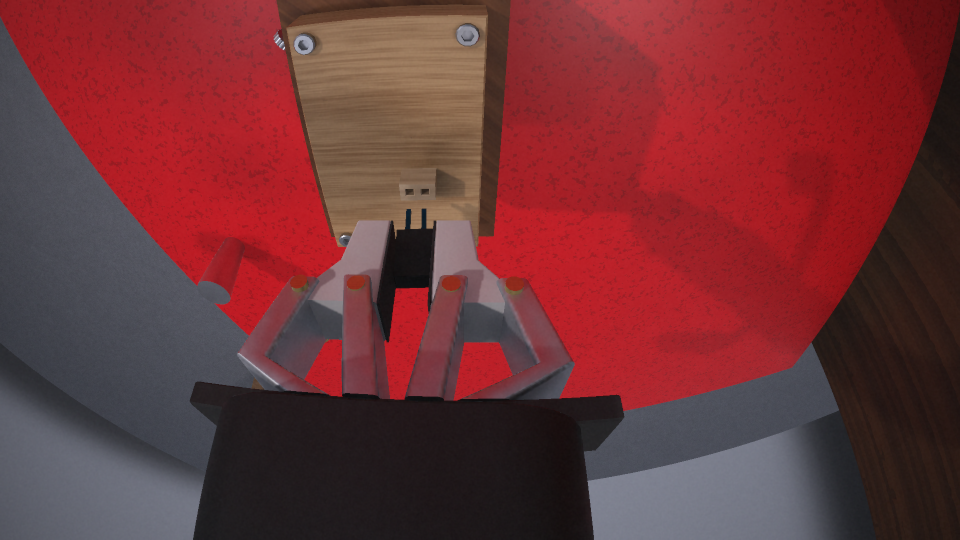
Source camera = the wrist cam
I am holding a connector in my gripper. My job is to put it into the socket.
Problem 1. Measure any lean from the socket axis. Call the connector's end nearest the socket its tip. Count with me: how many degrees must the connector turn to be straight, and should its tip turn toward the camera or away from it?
3 degrees, away from the camera.

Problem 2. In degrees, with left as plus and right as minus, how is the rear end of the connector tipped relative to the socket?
-3°

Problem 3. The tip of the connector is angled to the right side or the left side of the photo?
It is angled to the left side.

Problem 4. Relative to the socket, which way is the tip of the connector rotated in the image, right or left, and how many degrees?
Left, 3 degrees

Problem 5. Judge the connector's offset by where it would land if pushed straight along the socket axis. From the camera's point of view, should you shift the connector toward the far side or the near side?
The near side

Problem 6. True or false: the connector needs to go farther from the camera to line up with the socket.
False

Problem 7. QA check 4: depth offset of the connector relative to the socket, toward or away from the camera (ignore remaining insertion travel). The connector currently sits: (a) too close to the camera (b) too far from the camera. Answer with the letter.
b
